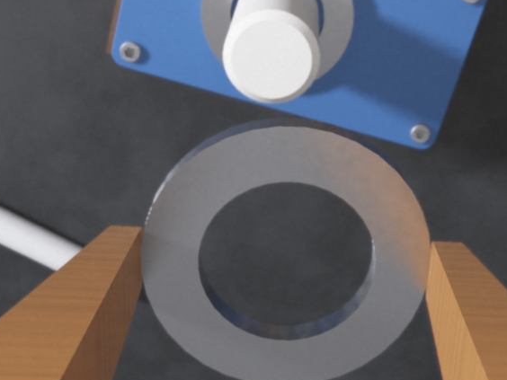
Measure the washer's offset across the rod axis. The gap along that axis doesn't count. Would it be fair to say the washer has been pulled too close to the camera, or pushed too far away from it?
pushed
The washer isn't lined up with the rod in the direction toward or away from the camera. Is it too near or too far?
Too far
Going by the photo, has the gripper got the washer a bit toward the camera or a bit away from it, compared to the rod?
A bit away from the camera, 4 mm.
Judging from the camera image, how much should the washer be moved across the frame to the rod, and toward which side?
6 mm toward the left
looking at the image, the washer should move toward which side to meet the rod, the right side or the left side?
the left side
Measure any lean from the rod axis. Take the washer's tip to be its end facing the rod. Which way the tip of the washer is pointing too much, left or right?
It points too much to the left.
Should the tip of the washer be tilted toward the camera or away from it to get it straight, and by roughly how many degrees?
Toward the camera, 2°
